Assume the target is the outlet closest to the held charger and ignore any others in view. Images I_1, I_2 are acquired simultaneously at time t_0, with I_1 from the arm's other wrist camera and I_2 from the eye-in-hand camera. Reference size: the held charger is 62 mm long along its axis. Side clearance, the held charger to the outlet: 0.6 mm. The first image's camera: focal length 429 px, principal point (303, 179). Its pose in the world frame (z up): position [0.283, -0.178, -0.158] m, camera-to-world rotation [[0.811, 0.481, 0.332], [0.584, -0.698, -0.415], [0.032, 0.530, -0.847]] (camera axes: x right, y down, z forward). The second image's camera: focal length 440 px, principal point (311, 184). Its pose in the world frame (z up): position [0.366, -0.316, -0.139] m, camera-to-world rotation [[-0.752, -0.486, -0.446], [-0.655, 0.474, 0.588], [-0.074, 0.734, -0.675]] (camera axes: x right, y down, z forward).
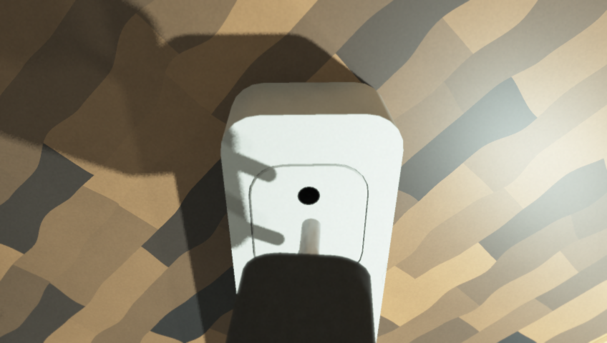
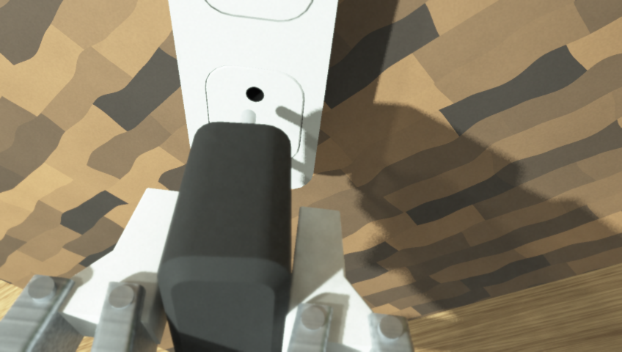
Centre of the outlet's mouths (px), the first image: (308, 225)
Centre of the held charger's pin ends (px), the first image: (311, 252)
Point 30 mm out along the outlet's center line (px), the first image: (314, 317)
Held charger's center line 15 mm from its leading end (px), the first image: (307, 304)
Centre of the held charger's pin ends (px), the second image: (248, 141)
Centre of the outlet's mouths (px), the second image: (254, 119)
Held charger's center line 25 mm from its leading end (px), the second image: (241, 200)
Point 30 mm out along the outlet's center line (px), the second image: (237, 189)
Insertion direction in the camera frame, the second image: [0.07, -0.73, 0.67]
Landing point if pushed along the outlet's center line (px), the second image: (254, 119)
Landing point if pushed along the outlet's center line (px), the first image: (309, 225)
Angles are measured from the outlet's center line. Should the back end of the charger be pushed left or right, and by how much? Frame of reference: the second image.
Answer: Left, 5°
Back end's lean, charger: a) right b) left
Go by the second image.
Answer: a
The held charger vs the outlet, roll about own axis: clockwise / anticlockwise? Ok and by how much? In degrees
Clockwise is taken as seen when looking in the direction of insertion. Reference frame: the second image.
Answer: 0°
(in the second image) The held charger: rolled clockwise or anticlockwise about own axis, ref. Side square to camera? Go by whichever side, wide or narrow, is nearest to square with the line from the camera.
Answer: Anticlockwise
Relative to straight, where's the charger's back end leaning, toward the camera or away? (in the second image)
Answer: It's leaning toward the camera.
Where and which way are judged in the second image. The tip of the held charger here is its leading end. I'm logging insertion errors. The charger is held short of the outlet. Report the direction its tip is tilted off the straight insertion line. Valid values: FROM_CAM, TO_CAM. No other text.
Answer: FROM_CAM
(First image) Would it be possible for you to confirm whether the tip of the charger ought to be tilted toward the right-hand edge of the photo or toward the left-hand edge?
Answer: It ought to be tilted toward the left-hand edge.
